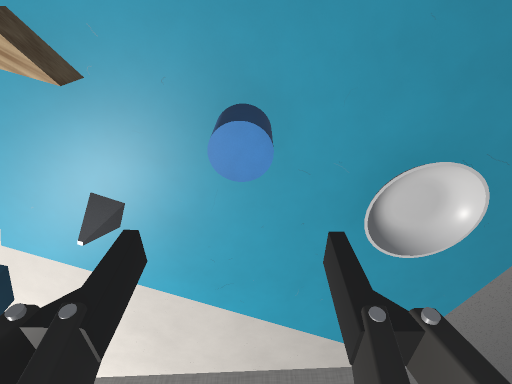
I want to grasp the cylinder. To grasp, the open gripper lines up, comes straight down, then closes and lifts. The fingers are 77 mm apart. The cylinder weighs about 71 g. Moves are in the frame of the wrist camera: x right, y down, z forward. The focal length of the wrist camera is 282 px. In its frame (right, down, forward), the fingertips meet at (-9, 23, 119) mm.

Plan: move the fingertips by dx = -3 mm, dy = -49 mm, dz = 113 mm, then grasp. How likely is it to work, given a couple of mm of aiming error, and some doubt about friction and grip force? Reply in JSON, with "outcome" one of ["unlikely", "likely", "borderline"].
{"outcome": "borderline"}

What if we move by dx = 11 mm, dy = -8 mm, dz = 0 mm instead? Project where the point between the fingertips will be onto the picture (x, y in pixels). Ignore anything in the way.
(260, 227)

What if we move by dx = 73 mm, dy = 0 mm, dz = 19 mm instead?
(385, 239)

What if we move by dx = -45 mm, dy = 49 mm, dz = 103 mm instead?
(187, 283)

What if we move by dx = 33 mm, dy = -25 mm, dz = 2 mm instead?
(311, 187)

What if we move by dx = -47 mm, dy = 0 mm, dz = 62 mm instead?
(168, 228)

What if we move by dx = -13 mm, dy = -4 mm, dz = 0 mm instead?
(204, 237)

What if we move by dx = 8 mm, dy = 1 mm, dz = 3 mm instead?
(253, 247)

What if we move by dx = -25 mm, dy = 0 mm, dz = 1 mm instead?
(175, 246)
